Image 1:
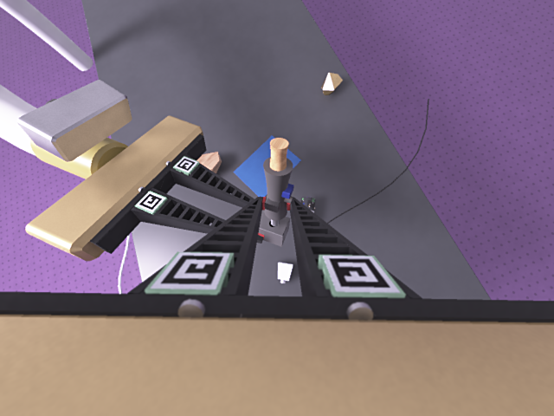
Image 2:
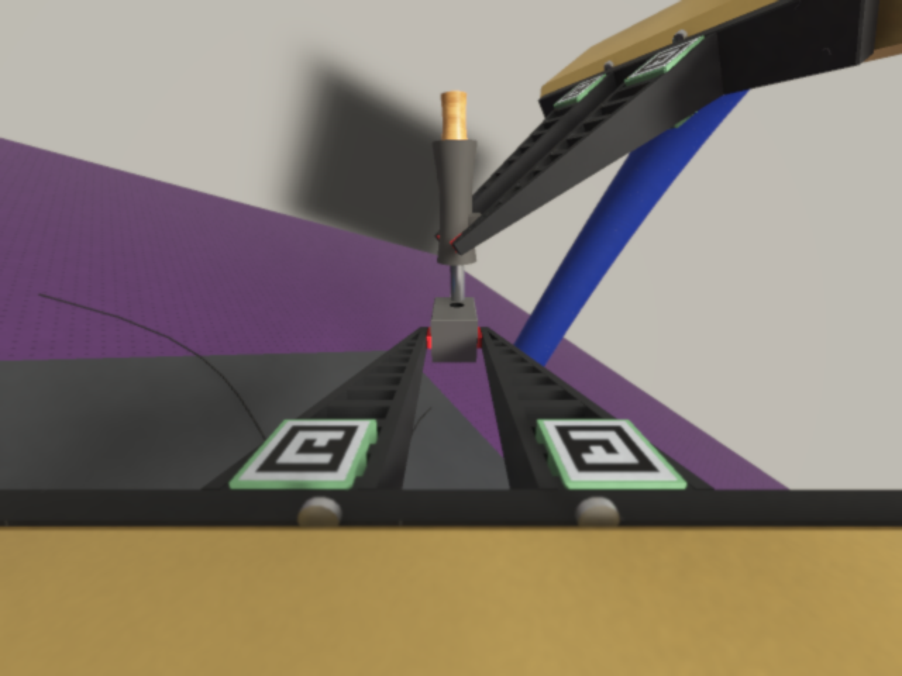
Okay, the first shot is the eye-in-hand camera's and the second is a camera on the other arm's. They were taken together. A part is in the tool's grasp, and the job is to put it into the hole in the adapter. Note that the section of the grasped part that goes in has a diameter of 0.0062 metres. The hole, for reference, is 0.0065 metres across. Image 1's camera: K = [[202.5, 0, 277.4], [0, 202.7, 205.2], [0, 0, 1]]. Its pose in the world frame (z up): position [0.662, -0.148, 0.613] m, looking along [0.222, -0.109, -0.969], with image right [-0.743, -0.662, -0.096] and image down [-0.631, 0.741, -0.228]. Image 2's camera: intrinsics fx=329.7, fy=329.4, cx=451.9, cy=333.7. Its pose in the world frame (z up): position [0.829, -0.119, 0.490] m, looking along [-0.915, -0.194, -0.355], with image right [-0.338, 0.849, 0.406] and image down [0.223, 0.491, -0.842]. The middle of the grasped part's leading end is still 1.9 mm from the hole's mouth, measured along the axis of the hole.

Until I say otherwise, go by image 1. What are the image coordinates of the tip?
(275, 223)

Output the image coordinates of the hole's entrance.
(273, 223)

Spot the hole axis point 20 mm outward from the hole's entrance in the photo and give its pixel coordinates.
(273, 209)

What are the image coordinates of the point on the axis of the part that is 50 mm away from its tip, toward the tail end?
(277, 179)

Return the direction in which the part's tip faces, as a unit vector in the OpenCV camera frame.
[-0.04, 0.61, 0.79]

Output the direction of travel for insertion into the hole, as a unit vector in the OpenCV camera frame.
[-0.02, 0.59, 0.81]

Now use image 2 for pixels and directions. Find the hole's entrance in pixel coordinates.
(456, 305)

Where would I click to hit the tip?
(457, 299)

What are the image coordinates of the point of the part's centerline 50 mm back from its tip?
(455, 175)

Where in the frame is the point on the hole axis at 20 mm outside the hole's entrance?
(457, 259)

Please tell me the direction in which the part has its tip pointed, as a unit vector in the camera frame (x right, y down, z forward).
[0.03, 0.91, 0.41]

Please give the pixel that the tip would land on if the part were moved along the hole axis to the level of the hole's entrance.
(457, 303)

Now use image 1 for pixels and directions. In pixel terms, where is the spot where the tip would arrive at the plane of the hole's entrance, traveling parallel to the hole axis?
(275, 224)

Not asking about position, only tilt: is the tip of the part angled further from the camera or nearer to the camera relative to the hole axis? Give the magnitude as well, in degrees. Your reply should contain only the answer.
Nearer, 1°

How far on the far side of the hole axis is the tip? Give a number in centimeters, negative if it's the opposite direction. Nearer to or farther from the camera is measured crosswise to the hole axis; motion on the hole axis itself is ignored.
-0.10

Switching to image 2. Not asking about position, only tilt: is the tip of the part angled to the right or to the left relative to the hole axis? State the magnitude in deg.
Right, 1°

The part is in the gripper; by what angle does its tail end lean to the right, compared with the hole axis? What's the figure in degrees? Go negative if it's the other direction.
-1
